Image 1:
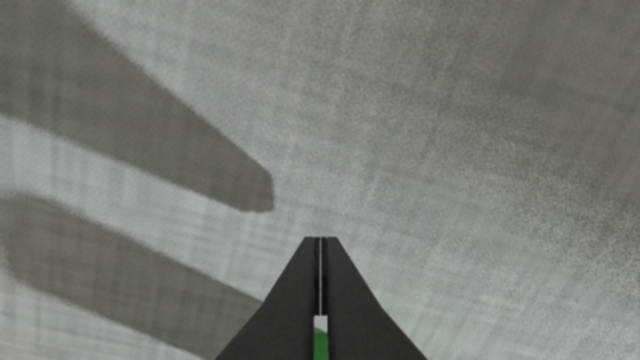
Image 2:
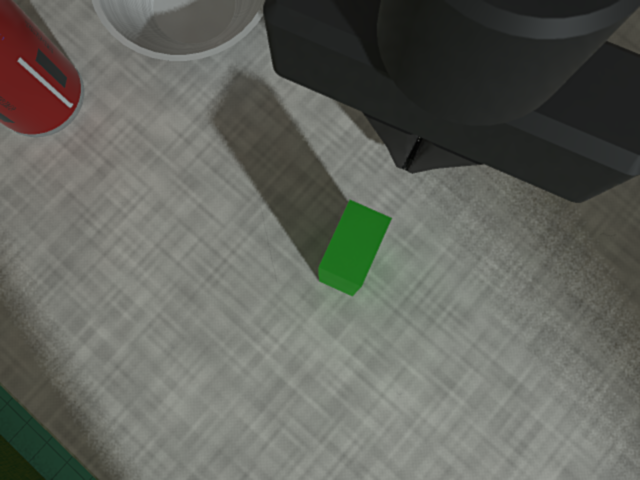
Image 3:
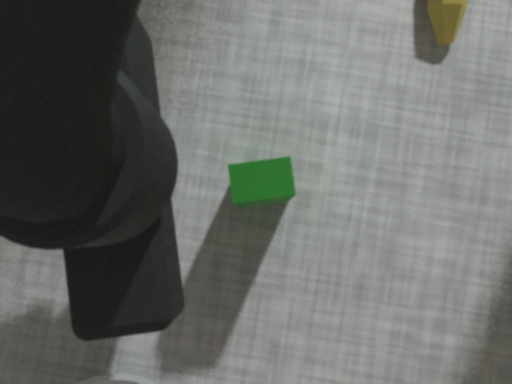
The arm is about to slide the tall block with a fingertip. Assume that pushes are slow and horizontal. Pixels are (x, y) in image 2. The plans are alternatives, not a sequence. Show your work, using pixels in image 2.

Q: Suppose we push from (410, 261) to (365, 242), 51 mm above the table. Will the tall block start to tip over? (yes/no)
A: Center of mass: (351, 253)
The push is 51 mm up, and the edge of the base is 11 mm past the center of mass.
Tipping takes table friction over about 0.2, and most tables have more.
Answer: yes

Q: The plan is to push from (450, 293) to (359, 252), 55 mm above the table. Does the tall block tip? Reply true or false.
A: Center of mass: (351, 253)
The push is 55 mm up, and the edge of the base is 10 mm past the center of mass.
Tipping takes table friction over about 0.2, and most tables have more.
Answer: true
